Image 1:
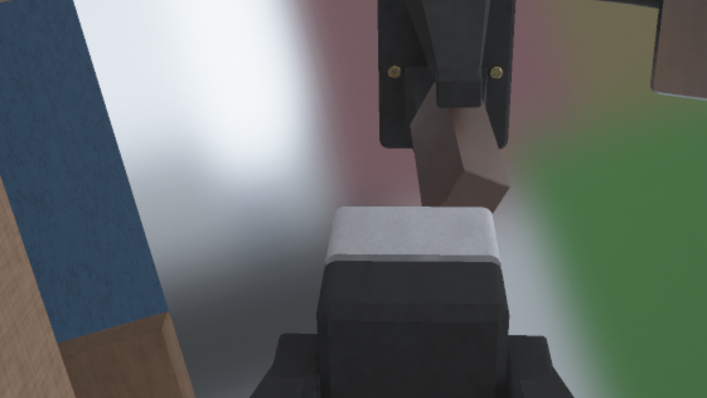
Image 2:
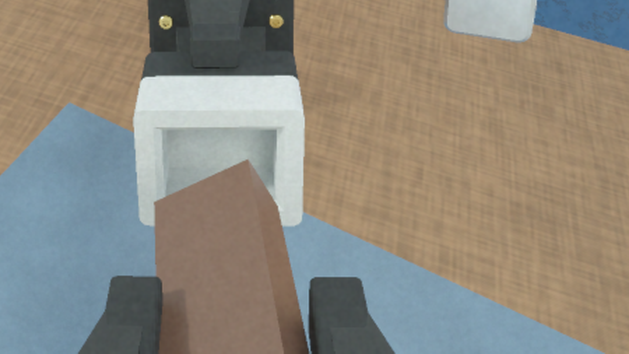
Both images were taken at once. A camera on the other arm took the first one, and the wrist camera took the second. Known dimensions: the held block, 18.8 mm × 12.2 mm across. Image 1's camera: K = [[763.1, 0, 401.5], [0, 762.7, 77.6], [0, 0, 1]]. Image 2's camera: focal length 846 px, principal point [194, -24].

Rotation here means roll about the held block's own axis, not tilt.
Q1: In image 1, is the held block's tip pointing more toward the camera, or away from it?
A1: toward
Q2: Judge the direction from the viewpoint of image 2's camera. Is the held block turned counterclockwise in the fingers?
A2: yes
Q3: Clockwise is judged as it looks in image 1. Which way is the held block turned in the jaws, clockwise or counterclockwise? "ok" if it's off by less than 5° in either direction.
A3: clockwise
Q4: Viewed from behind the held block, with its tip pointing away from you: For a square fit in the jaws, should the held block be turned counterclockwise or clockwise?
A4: clockwise
